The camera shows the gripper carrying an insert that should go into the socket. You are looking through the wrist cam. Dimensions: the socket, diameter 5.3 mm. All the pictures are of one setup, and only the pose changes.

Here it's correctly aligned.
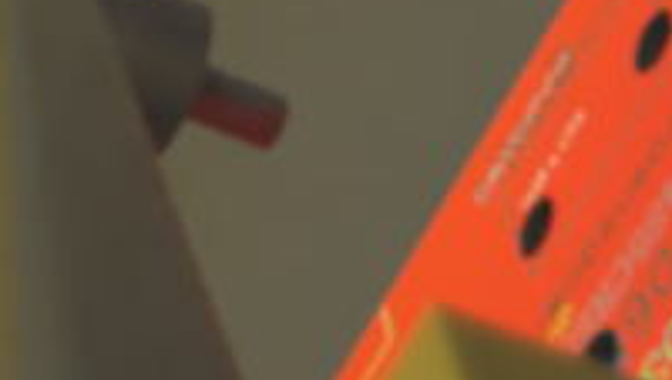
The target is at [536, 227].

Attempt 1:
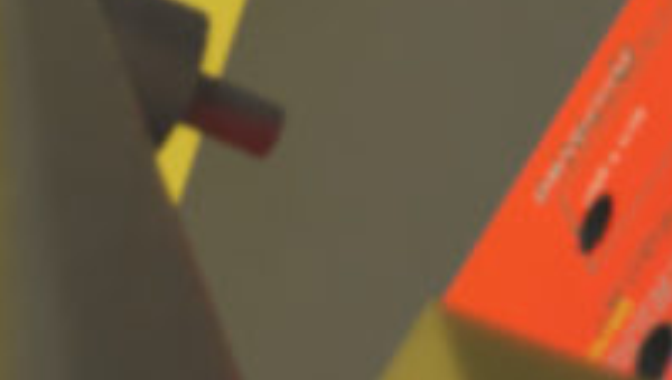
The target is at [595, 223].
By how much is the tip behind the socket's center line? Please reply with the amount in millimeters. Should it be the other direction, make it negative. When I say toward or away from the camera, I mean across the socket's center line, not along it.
-0.7
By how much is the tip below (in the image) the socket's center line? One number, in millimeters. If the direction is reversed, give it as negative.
3.2
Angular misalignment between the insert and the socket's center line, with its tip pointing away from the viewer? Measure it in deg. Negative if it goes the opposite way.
0.3
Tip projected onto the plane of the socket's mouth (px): [583, 261]
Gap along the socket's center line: 27.6 mm

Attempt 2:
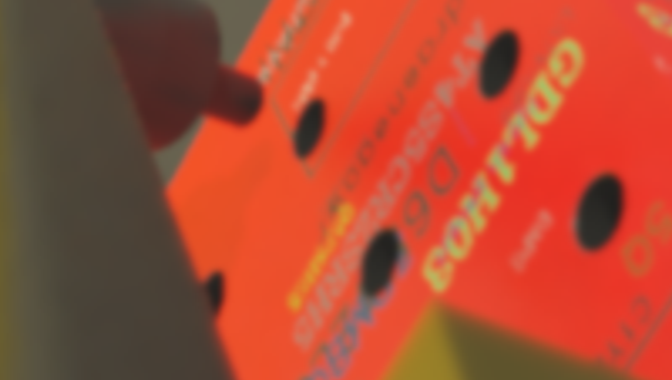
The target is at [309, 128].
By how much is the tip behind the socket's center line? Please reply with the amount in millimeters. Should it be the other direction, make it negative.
2.9
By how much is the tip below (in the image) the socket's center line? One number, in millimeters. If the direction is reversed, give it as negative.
-0.4
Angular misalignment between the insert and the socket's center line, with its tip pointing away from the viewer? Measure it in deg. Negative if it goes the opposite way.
12.6
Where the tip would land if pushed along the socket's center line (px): [295, 118]
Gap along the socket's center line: 4.6 mm

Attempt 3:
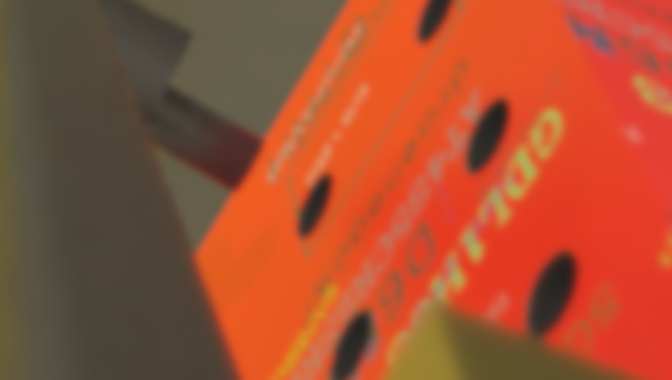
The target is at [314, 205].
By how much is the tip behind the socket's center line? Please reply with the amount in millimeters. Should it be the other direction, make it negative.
1.4
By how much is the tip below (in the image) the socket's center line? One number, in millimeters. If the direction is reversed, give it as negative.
-0.8
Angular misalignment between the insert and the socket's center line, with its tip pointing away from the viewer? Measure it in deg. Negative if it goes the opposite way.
-12.2
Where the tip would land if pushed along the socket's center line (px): [312, 193]
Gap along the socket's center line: 5.3 mm

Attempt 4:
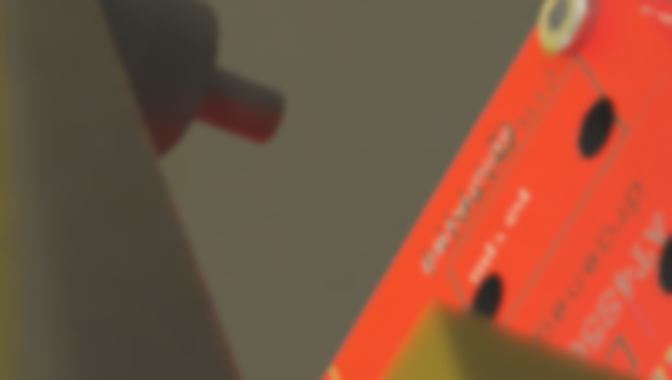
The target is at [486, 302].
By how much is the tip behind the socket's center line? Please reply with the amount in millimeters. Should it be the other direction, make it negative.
-3.6
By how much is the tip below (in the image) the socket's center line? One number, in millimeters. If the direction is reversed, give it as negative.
-8.4
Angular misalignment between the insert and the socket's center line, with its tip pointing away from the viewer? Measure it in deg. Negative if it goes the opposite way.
3.1
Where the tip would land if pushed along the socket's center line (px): [538, 213]
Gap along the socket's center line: 25.0 mm

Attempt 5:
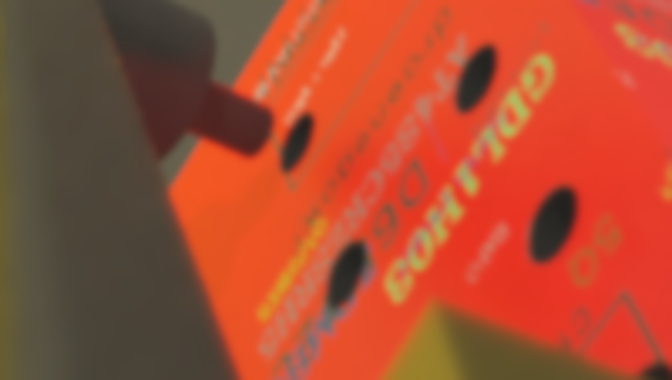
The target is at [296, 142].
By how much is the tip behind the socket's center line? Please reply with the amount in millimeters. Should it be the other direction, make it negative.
-1.1
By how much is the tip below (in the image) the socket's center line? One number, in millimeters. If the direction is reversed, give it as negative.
0.5
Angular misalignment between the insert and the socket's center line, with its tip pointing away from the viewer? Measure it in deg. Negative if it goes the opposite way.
4.7
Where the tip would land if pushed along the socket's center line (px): [299, 150]
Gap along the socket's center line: 3.8 mm

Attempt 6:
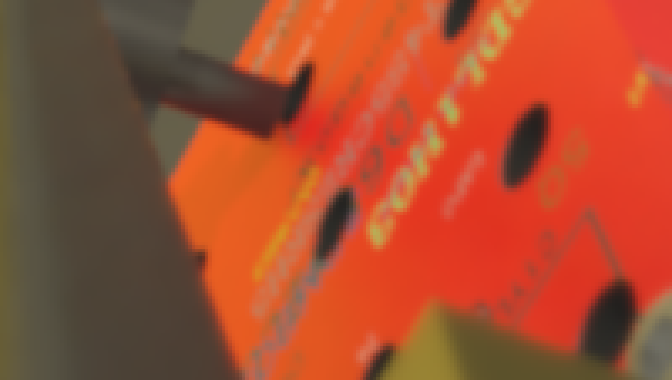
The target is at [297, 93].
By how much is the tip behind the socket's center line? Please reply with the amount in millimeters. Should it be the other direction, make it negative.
0.0
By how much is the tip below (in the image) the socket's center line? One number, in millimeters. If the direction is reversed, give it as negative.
1.9
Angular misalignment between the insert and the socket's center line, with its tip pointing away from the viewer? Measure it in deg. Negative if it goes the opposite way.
-14.2
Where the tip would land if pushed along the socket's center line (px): [287, 117]
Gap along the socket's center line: 0.7 mm

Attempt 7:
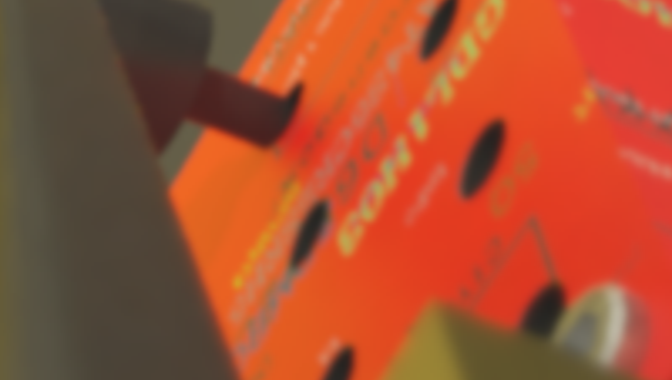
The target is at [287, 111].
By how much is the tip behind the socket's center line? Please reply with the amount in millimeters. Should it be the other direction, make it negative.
0.4
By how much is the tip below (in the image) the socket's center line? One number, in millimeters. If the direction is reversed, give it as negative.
1.2
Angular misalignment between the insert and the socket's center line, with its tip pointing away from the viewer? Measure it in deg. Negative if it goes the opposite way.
2.5
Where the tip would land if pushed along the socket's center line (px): [279, 125]
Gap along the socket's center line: 0.3 mm
